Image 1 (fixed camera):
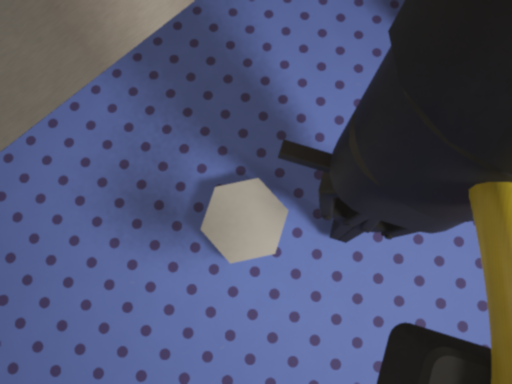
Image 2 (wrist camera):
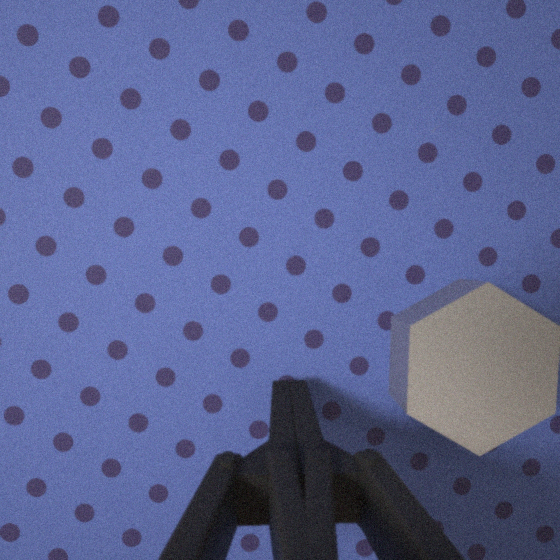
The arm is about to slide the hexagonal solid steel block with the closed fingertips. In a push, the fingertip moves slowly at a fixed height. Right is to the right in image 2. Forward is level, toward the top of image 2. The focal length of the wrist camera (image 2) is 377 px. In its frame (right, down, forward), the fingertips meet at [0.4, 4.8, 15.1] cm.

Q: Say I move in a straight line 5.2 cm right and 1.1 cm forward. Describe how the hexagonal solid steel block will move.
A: It slides along with almost no turn.
